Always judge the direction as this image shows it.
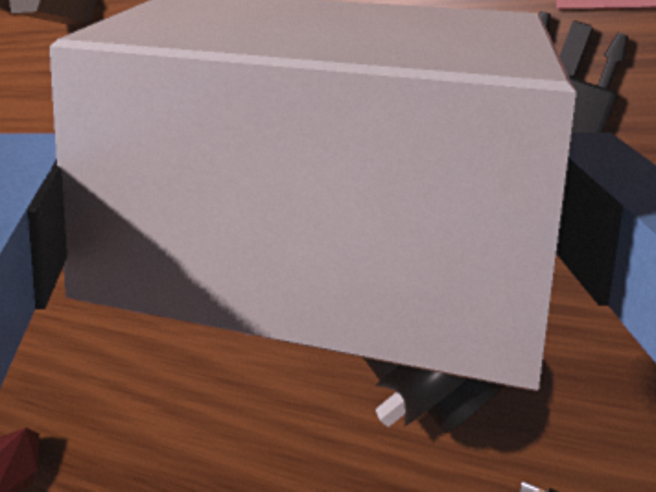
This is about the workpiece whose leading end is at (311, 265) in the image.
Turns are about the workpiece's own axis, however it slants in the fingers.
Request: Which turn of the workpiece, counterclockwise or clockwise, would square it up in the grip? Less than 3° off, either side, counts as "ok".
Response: Counterclockwise
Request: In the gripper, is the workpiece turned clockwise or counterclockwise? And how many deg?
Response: Clockwise, 18°
